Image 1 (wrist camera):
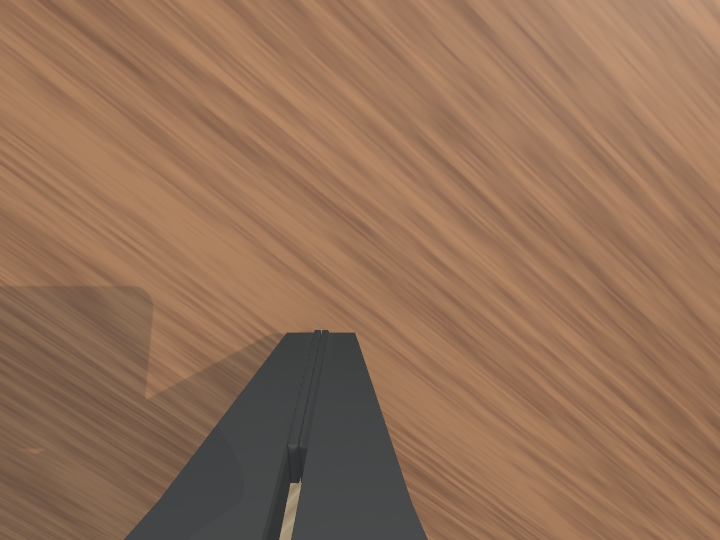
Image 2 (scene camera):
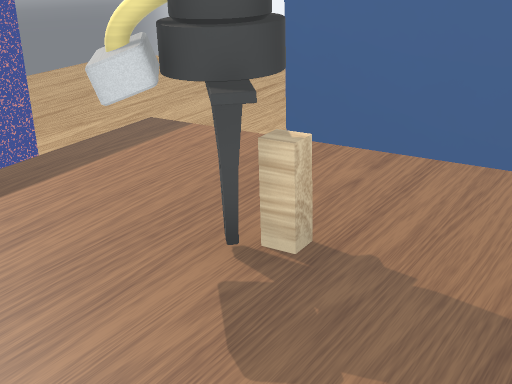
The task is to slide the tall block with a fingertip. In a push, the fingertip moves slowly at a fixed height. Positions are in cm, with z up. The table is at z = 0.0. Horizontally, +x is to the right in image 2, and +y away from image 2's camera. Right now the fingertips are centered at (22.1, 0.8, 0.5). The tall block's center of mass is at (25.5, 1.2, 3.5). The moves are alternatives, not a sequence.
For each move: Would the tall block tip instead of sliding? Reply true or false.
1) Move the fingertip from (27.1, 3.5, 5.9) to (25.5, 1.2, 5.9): true
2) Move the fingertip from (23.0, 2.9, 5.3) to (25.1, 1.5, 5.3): true
